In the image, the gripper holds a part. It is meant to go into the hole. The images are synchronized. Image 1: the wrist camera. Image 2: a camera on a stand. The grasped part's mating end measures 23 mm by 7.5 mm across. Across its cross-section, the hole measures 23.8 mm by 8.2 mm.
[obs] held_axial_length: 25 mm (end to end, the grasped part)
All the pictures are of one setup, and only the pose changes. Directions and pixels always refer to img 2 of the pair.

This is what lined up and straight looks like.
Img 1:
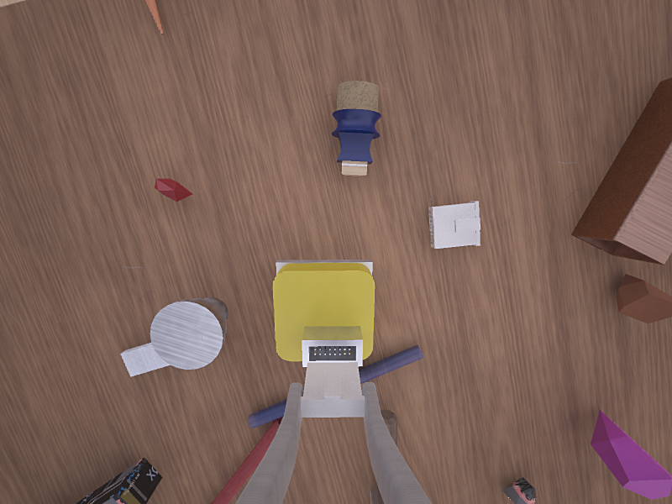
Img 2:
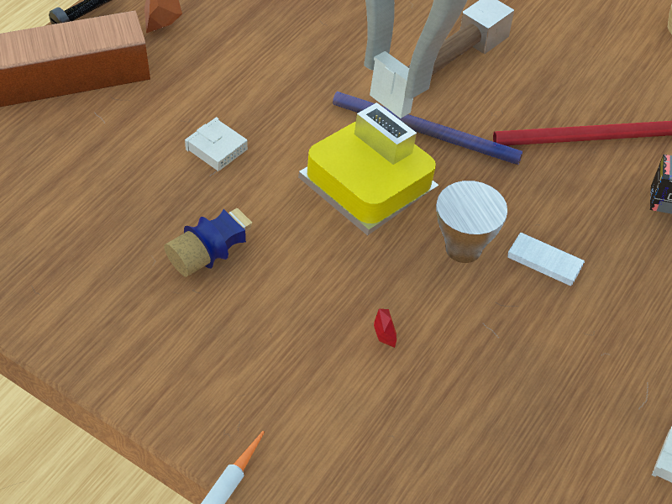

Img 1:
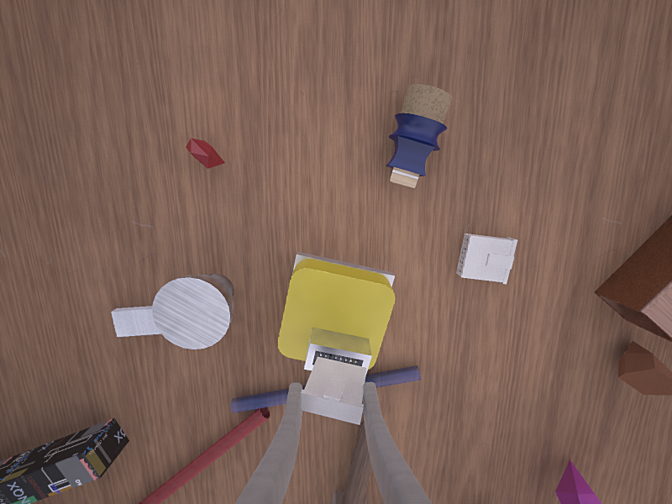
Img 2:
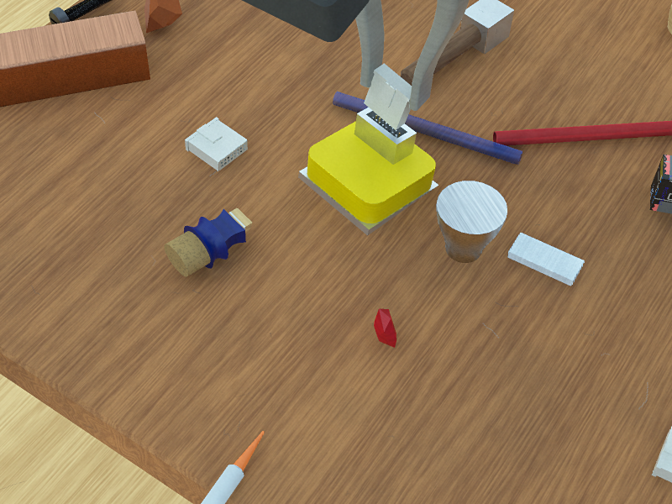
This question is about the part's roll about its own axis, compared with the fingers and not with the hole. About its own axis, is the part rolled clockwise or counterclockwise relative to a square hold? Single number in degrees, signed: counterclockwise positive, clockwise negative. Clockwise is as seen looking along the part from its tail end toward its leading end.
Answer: -8

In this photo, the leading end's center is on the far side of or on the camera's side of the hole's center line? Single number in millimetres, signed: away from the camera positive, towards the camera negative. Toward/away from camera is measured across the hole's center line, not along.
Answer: -1.4

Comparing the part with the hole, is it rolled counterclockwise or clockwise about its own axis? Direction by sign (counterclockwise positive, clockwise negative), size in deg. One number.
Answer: 6

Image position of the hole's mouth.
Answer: [386, 123]

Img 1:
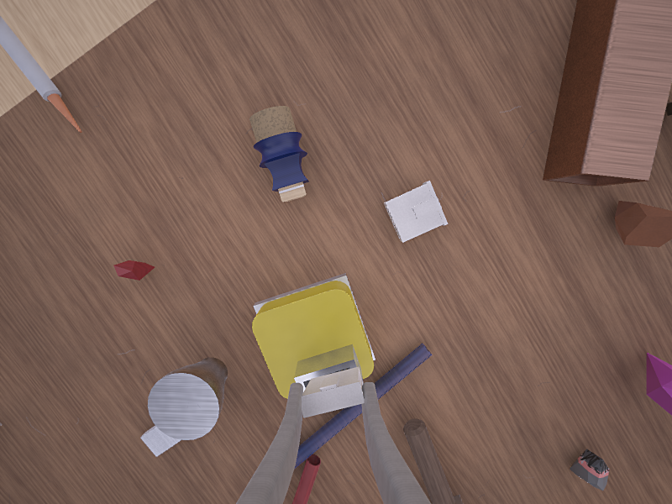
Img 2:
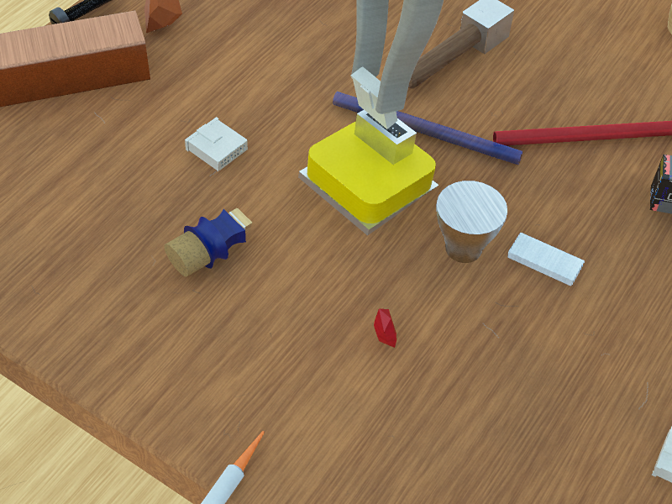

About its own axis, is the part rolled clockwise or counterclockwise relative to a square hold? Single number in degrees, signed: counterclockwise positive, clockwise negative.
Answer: 14

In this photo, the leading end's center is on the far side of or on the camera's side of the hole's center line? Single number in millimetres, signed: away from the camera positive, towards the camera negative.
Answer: 1.1

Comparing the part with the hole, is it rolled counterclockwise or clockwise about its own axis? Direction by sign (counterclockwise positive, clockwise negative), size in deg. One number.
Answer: -3

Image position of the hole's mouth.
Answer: [386, 123]

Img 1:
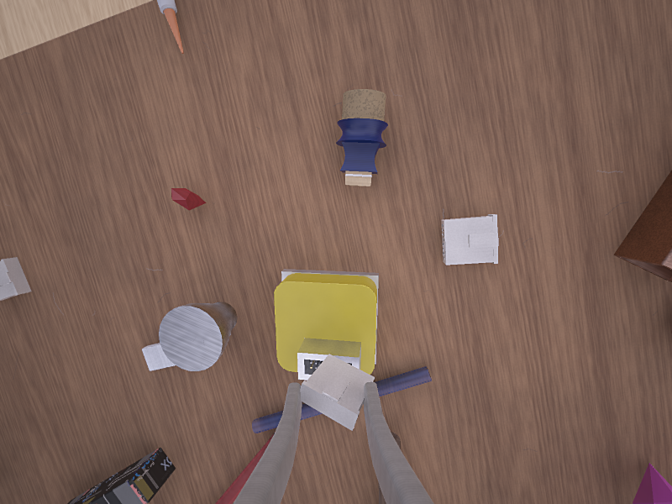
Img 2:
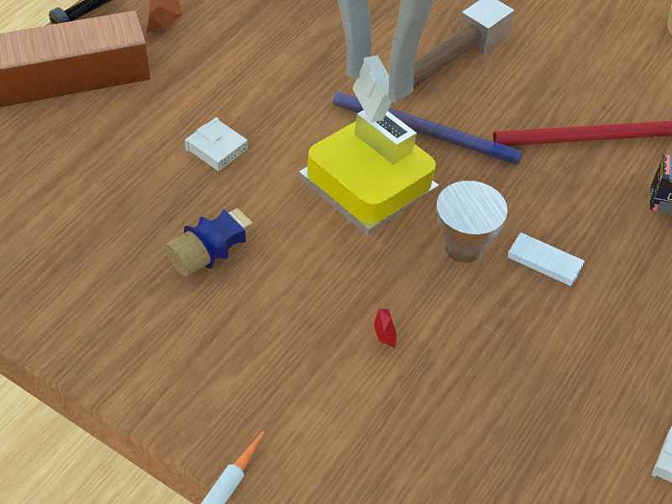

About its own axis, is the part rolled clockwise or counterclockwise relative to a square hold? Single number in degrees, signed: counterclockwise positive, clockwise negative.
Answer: -16

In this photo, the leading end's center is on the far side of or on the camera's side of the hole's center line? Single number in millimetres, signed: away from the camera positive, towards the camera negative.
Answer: 3.7

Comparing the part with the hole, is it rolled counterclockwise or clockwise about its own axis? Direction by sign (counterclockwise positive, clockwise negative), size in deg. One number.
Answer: -16

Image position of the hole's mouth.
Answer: [386, 123]

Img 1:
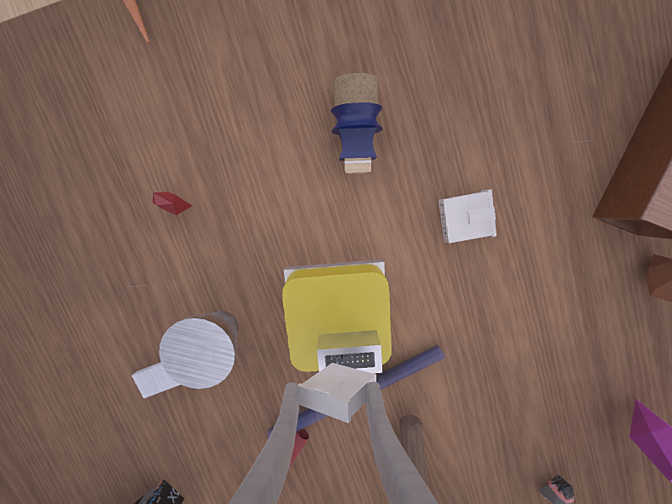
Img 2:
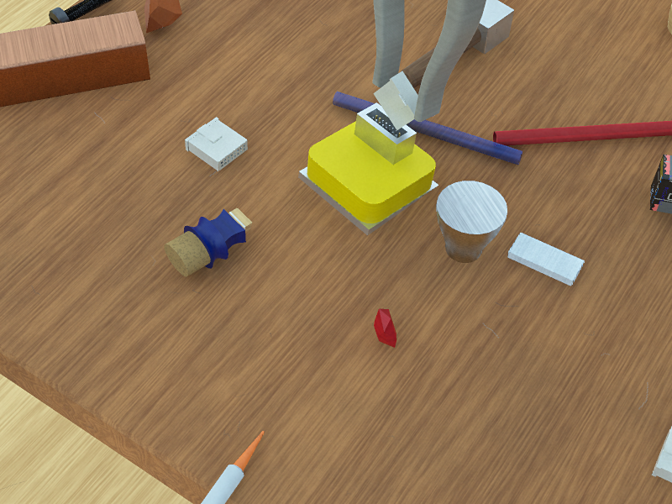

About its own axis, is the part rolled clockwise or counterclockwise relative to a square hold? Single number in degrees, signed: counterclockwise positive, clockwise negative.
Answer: 2

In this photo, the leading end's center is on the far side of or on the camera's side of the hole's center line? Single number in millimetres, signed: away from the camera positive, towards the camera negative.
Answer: 2.5

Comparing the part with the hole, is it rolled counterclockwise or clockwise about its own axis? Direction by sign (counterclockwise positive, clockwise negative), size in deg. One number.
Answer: 0

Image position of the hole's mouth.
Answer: [386, 123]

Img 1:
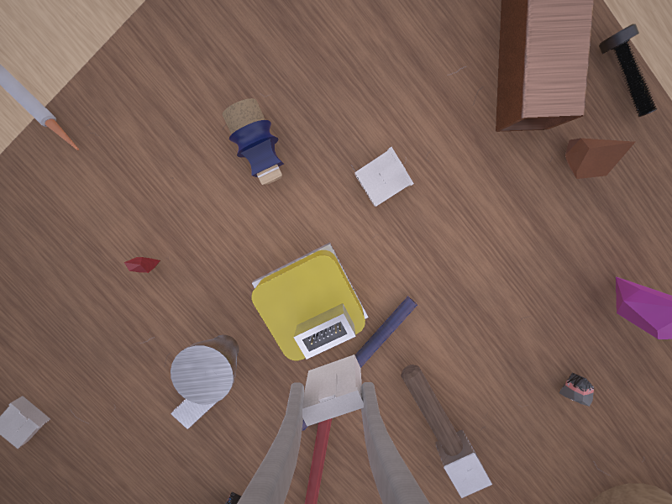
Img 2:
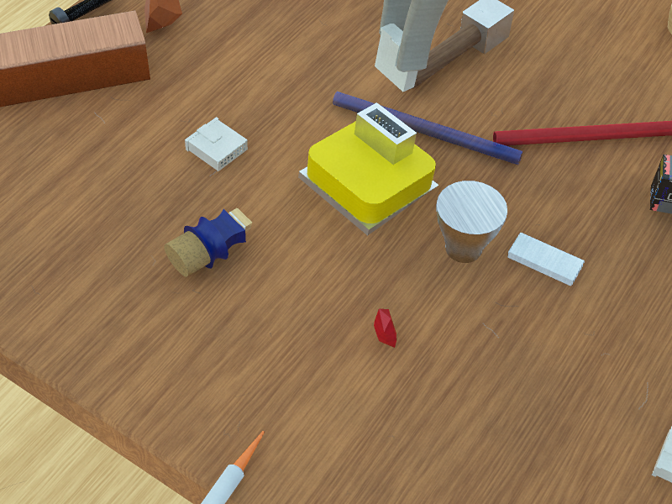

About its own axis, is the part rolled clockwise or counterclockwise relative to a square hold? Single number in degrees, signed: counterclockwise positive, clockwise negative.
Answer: 23

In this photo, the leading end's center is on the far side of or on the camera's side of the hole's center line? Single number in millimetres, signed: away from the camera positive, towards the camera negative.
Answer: 5.7

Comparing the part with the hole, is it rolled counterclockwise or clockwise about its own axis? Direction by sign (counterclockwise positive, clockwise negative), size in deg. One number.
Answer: -4

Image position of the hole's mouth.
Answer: [386, 123]
